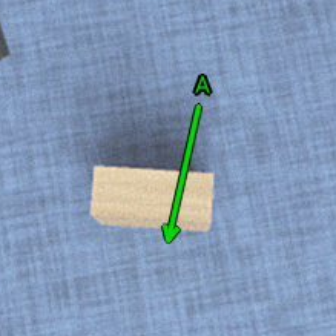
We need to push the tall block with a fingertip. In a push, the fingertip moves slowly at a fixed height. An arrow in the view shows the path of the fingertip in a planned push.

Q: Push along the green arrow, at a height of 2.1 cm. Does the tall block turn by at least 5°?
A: Yes.
